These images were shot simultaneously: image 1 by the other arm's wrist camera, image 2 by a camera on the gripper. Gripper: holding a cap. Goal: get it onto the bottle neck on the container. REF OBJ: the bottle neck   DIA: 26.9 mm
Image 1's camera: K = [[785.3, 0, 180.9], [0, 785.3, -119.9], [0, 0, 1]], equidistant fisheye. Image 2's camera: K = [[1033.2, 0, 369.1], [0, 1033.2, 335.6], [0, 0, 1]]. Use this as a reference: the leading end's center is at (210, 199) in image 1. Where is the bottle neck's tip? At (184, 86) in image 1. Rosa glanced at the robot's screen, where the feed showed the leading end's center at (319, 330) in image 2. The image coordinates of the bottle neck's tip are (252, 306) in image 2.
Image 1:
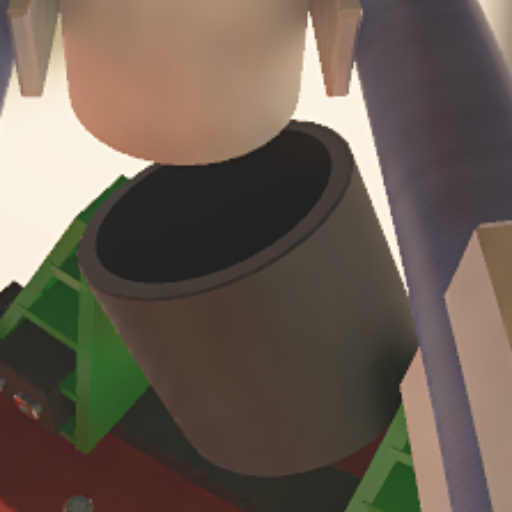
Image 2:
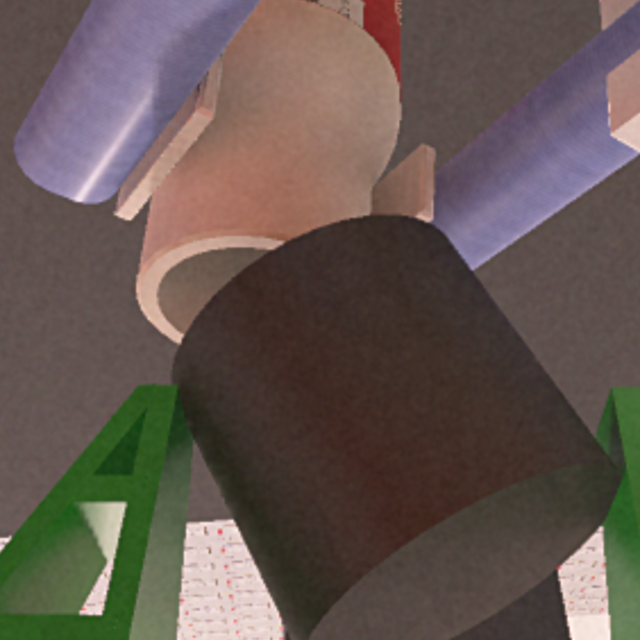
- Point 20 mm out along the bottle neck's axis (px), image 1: (183, 200)
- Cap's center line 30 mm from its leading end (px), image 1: (298, 371)
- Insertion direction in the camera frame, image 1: [0.00, -0.91, -0.42]
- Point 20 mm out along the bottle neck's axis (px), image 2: (237, 461)
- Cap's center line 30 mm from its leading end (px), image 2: (463, 568)
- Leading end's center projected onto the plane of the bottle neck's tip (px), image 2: (322, 269)
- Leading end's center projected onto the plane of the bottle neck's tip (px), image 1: (212, 150)
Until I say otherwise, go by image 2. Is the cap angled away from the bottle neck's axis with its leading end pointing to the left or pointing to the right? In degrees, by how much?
Left, 28°
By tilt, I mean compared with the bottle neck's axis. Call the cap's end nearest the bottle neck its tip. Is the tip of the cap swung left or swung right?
It's swung left.
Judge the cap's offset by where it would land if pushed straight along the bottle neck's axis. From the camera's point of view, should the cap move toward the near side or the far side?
Toward the far side.
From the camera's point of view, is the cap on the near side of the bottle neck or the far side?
The near side.
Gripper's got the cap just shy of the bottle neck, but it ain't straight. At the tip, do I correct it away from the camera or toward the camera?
Toward
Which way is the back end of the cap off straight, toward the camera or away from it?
Toward the camera, by 4°.
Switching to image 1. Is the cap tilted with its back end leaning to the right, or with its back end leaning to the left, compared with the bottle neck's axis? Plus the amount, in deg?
Right, 23°
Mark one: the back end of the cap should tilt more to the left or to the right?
left
